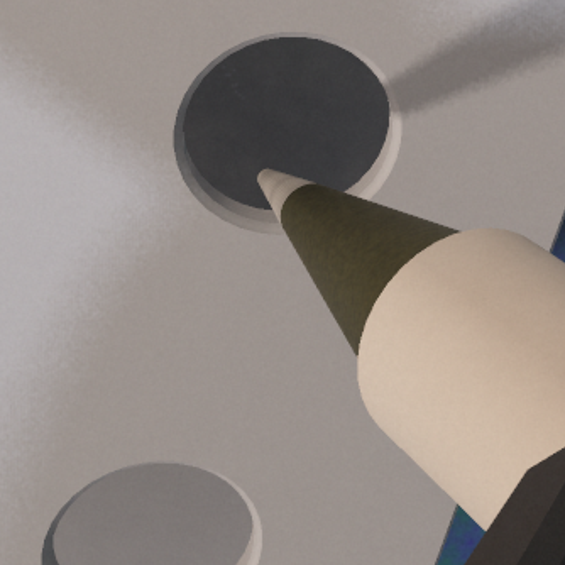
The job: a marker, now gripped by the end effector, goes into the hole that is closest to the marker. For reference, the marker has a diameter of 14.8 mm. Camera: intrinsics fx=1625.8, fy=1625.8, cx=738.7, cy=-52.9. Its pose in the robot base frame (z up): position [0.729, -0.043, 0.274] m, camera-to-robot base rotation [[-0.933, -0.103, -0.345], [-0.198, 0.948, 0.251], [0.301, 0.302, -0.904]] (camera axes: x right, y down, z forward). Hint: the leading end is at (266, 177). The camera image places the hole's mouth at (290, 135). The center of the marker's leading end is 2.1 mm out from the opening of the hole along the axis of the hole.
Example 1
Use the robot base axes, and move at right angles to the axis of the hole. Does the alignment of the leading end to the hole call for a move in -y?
Yes

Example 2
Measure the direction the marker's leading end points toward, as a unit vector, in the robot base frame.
[0.33, 0.12, -0.94]

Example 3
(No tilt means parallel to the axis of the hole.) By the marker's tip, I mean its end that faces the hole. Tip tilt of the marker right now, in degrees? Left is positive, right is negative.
+20.1°

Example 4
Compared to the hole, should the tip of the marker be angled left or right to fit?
Right.

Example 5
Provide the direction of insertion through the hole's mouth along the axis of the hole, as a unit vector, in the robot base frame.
[0.00, 0.00, -1.00]

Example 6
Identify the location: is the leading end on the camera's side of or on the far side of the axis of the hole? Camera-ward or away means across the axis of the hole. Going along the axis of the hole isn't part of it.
Far side

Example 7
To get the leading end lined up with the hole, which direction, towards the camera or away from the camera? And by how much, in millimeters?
2.5 mm towards

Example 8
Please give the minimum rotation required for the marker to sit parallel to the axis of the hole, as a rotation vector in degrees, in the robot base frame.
[-7, 19, 0]

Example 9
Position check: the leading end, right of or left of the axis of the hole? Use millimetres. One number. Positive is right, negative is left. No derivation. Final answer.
-2.1

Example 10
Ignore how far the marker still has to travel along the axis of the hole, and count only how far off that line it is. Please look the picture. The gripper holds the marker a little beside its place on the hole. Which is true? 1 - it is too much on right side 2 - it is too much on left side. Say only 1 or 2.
2

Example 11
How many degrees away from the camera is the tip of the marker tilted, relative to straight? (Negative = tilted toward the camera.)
2.8°

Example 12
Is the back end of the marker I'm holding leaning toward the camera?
Yes.
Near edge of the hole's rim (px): (280, 40)
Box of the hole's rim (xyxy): [183, 40, 393, 227]
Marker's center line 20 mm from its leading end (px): (376, 267)
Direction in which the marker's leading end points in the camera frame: [-0.61, -0.21, 0.77]
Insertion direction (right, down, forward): [-0.30, -0.30, 0.90]
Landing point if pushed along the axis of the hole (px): (265, 166)
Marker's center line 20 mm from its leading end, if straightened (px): (277, 303)
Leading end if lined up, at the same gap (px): (291, 145)
